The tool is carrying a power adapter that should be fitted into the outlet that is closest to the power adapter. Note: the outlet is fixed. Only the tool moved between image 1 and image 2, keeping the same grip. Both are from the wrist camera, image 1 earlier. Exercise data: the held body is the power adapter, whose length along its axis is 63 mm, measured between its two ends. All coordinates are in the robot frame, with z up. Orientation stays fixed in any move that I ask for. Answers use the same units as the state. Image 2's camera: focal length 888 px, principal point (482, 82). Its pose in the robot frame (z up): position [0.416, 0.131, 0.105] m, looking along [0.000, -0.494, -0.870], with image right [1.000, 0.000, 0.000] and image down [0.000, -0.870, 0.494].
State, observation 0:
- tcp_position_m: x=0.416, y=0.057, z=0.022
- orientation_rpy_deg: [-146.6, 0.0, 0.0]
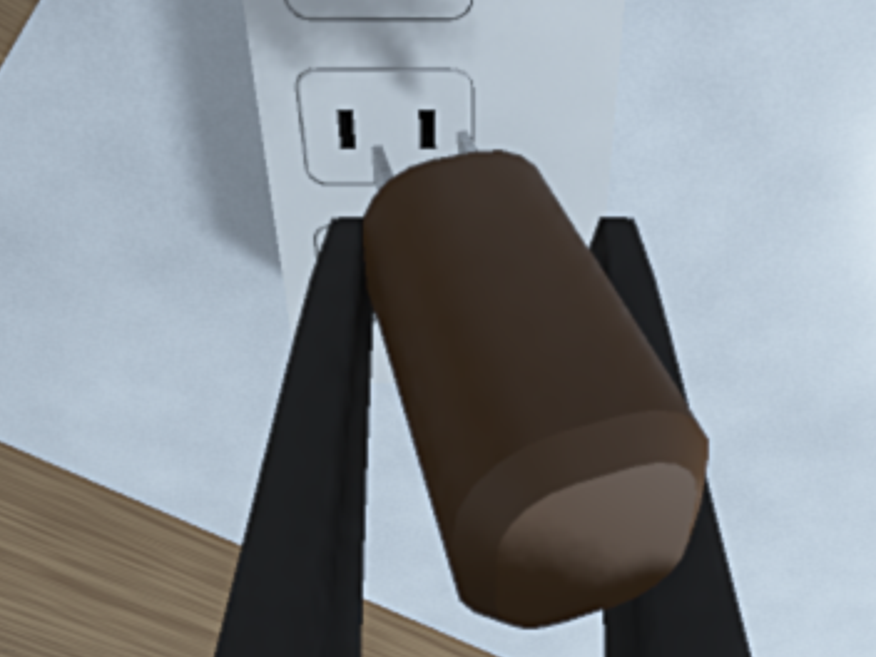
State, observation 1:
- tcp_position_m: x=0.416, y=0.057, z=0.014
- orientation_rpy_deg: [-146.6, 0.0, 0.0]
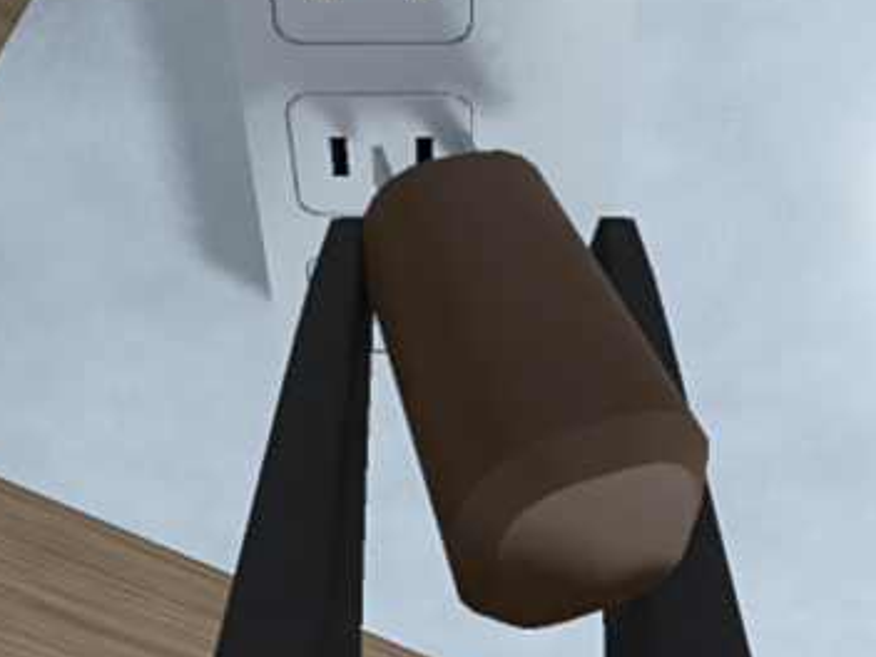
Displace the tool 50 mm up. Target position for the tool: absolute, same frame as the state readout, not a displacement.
x=0.416, y=0.057, z=0.064

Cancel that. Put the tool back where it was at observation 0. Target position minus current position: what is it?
x=0.000, y=0.000, z=0.008

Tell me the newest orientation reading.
[-146.6, 0.0, 0.0]
